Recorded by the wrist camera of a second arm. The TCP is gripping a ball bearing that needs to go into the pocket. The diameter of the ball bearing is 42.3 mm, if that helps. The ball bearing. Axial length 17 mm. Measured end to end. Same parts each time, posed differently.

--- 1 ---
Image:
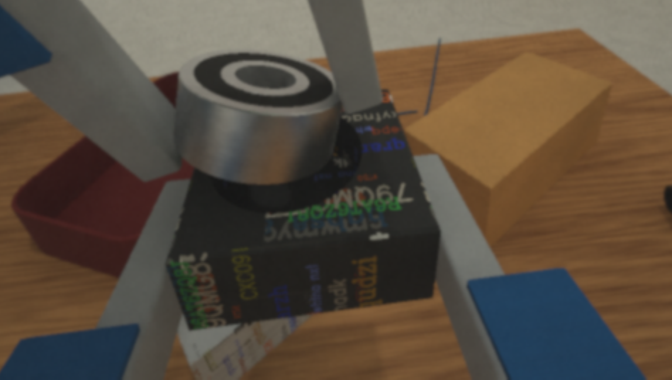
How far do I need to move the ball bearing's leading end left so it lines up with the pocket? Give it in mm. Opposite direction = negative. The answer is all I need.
-7

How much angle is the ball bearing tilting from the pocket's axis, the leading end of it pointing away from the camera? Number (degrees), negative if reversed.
-8

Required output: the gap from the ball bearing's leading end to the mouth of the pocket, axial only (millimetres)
6

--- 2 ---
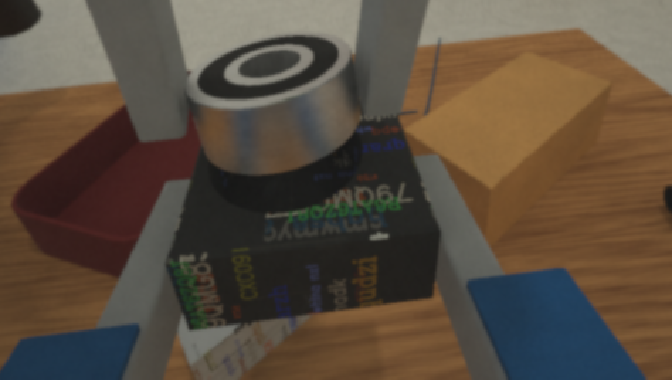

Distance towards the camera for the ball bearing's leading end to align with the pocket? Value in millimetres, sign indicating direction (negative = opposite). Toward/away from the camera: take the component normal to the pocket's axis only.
0

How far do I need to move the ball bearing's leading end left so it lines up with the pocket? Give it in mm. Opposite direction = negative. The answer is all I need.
0

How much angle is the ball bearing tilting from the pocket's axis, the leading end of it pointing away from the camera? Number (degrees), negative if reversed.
-6

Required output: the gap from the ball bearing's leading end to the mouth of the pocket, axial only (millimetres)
10

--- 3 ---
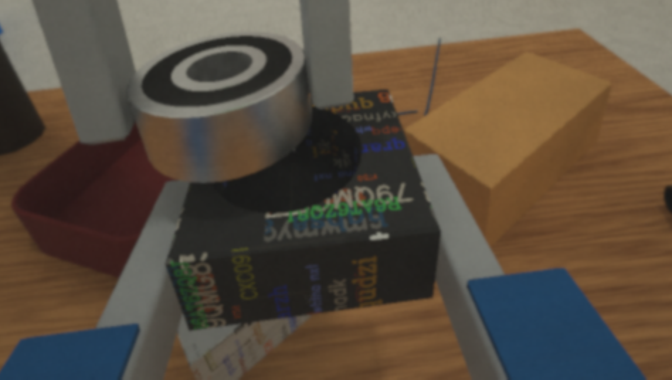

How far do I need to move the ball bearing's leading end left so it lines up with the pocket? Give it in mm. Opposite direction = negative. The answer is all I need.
-13

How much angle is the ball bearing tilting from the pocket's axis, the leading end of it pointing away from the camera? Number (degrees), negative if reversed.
-3

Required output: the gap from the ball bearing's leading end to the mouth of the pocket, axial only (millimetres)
11

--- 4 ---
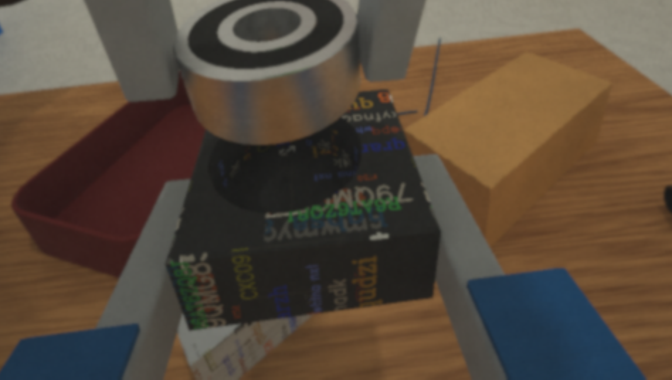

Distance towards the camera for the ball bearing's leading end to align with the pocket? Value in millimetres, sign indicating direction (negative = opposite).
0

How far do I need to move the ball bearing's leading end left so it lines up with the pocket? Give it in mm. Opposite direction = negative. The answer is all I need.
0

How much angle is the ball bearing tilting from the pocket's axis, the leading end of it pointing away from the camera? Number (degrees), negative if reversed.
5

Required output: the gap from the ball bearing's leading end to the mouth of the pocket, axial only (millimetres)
23

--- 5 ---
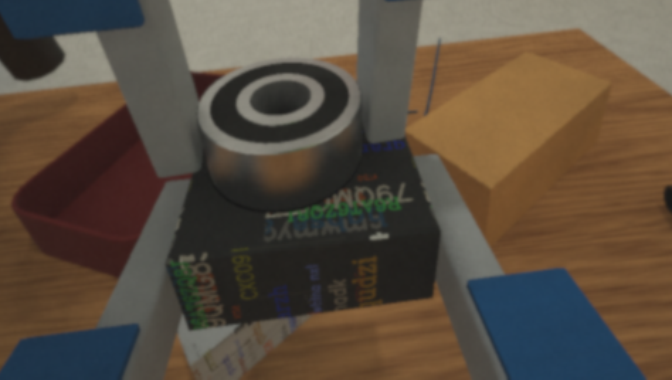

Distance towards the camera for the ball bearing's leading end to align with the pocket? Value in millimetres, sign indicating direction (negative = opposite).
0

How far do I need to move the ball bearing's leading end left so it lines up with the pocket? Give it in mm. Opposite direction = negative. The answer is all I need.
0

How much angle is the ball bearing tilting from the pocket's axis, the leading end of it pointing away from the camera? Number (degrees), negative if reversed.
0

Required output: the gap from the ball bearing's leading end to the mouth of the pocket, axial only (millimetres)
1

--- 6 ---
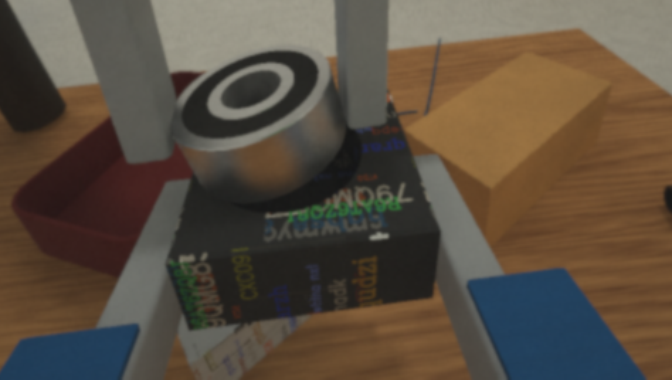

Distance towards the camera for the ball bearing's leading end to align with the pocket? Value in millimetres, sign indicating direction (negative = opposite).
1

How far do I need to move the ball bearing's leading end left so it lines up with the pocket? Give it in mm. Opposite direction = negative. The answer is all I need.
-4

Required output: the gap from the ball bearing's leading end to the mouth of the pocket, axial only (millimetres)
4

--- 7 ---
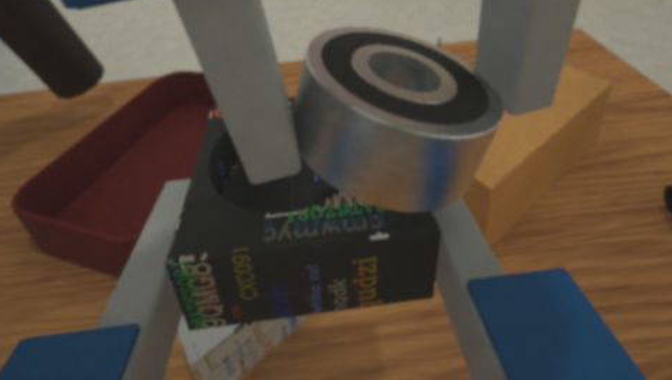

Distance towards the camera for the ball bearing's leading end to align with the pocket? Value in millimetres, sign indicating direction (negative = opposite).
-17

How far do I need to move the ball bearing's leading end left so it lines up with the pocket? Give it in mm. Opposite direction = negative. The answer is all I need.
24

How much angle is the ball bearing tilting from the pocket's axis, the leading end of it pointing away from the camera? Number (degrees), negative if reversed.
-1

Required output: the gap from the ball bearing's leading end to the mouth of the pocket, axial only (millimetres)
18

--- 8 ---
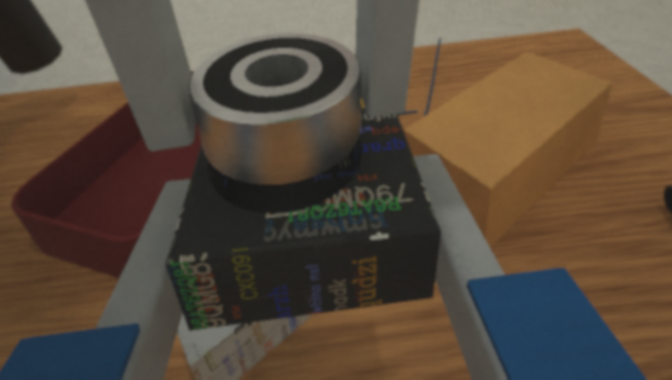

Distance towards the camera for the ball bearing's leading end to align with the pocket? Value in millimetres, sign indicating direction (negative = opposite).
0

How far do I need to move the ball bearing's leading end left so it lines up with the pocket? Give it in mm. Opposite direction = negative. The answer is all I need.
0

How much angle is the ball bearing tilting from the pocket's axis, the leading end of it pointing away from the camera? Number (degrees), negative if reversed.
0

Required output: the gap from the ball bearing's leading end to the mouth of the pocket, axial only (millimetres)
9
